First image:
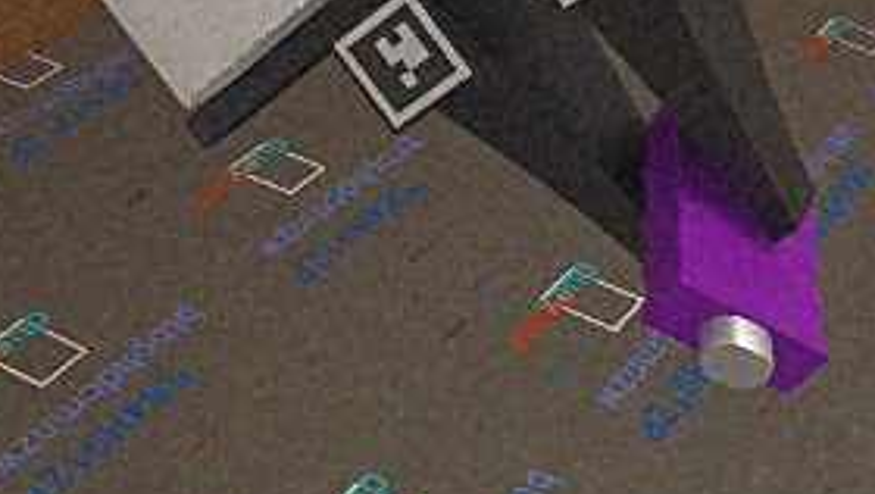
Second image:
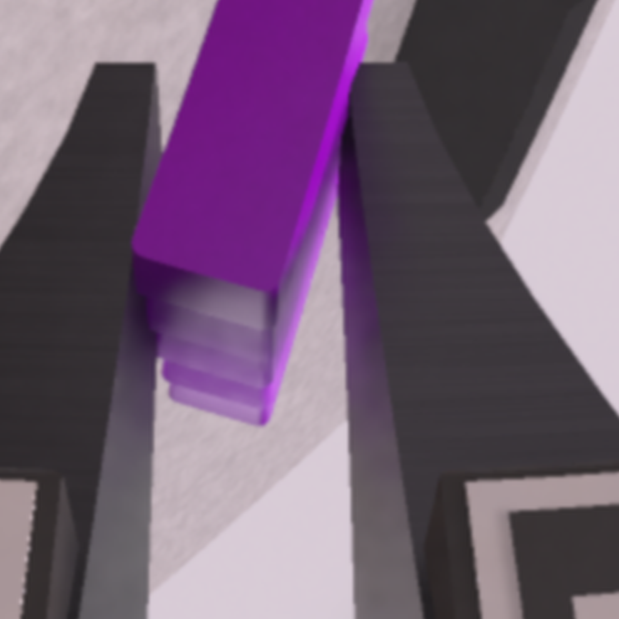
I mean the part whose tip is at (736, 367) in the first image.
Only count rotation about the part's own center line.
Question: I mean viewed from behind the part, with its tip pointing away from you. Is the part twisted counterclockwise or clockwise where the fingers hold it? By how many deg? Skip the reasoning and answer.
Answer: 17° clockwise
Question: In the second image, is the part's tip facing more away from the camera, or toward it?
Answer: away
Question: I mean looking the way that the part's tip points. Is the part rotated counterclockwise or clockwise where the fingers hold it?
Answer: clockwise
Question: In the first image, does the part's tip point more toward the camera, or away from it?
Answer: toward
